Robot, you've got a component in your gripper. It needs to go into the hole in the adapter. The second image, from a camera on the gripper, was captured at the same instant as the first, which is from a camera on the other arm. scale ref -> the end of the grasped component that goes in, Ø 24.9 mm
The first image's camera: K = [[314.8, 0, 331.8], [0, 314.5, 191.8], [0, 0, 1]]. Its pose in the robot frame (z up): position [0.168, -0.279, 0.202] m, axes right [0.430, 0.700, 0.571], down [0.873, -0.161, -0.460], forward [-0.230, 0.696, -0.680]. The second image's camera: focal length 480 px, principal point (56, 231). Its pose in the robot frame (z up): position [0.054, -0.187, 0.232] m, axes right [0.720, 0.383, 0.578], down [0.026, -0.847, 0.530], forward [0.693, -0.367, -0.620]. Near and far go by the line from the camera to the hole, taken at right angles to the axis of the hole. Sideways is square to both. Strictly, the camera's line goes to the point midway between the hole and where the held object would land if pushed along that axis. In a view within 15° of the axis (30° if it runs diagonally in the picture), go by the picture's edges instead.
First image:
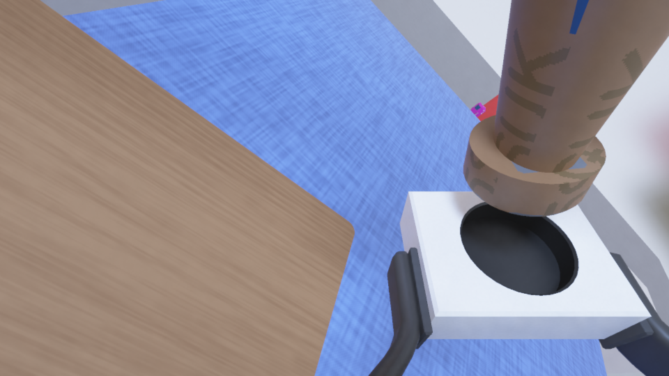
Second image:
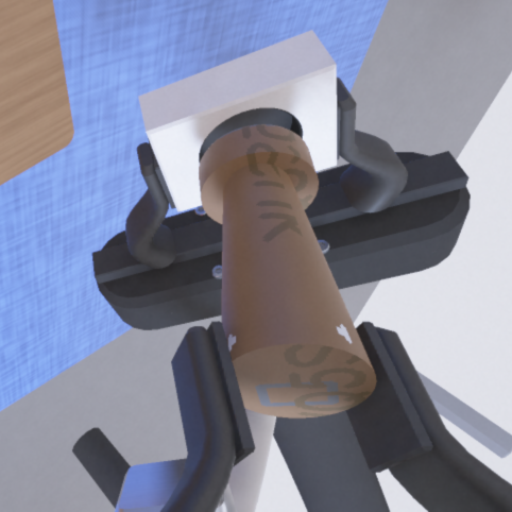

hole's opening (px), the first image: (516, 242)
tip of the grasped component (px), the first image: (519, 177)
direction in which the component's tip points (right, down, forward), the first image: [0.13, 0.70, 0.70]
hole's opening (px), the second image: (249, 149)
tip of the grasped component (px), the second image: (251, 164)
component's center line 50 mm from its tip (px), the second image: (289, 357)
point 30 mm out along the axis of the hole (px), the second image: (285, 235)
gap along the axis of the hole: 0.014 m
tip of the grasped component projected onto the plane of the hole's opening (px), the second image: (237, 128)
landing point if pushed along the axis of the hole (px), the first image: (496, 213)

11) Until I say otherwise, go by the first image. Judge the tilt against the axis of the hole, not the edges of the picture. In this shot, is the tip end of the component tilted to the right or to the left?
It's tilted to the right.

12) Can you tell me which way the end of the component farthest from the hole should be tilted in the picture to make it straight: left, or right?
Right

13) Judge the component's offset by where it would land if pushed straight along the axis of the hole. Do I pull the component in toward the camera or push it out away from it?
Pull it in toward the camera, 5 mm.

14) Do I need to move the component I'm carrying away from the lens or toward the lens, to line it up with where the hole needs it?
I need to move it toward the lens.

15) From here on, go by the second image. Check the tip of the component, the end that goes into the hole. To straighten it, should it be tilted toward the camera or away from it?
Toward the camera
